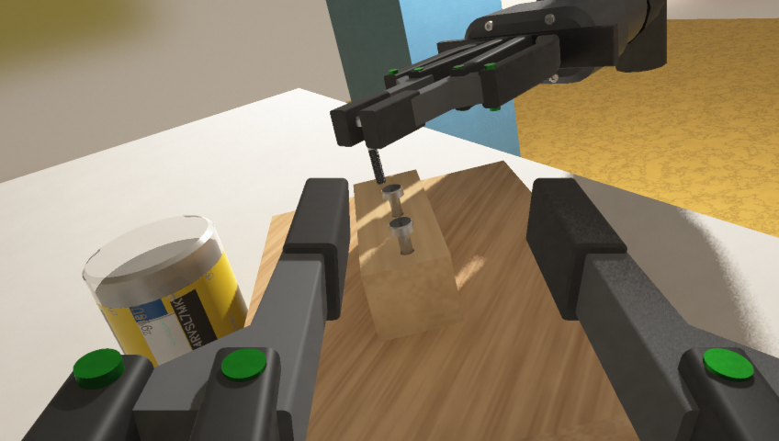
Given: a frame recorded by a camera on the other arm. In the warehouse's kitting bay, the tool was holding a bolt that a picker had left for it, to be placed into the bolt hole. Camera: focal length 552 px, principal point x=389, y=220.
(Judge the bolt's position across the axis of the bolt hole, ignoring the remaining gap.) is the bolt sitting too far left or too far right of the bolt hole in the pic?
too far left

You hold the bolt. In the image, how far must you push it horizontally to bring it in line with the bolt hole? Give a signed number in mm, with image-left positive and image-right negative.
-3.3 mm

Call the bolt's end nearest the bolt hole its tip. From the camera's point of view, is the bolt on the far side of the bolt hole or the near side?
The near side
